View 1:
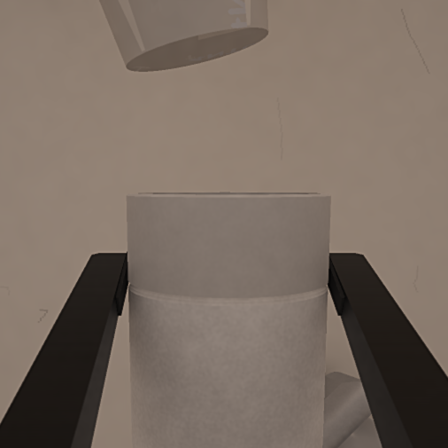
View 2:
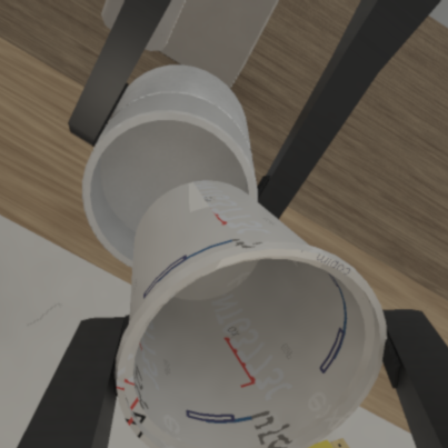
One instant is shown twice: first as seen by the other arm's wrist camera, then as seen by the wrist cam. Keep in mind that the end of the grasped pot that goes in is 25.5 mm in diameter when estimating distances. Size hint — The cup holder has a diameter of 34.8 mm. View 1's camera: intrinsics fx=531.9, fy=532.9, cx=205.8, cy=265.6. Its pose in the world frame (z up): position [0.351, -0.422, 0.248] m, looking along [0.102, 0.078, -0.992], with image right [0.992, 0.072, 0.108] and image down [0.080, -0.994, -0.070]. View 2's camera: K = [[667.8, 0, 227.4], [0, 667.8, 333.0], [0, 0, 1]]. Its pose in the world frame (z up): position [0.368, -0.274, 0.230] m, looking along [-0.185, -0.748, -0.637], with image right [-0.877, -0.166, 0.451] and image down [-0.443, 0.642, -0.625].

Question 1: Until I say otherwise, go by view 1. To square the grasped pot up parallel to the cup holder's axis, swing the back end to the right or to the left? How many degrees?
right, 13°
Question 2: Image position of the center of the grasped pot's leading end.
(196, 51)
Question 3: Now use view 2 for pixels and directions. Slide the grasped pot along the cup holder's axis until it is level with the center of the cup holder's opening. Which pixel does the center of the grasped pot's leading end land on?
(203, 197)
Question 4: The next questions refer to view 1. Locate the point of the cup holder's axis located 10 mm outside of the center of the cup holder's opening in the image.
(228, 139)
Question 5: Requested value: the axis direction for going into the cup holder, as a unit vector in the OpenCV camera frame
[0.00, 0.99, 0.15]
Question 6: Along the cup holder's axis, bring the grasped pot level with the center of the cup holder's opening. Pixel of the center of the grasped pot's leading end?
(197, 193)
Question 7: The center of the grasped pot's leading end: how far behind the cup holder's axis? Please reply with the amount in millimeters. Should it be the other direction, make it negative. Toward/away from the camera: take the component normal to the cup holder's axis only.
-5
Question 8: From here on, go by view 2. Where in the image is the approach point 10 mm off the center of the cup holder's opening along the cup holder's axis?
(167, 217)
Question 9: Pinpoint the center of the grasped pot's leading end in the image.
(201, 244)
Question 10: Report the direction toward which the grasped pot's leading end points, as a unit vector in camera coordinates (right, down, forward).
[-0.23, -0.58, 0.78]
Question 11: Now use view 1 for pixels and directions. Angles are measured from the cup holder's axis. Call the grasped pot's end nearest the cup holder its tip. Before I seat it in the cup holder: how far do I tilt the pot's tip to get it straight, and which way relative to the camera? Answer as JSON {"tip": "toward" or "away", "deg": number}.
{"tip": "toward", "deg": 4}
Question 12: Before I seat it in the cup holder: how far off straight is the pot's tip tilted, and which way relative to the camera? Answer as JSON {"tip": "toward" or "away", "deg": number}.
{"tip": "away", "deg": 4}
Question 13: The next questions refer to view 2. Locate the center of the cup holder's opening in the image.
(170, 200)
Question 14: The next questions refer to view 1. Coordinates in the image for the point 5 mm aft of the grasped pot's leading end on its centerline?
(190, 21)
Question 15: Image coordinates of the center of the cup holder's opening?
(228, 193)
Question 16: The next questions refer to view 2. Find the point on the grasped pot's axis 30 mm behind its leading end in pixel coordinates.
(241, 338)
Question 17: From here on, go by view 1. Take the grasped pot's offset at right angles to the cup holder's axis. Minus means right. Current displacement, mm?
6 mm
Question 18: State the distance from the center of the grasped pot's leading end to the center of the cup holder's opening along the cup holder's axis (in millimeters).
25 mm
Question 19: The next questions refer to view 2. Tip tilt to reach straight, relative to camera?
3° away from the camera.
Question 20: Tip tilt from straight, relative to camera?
3° toward the camera.
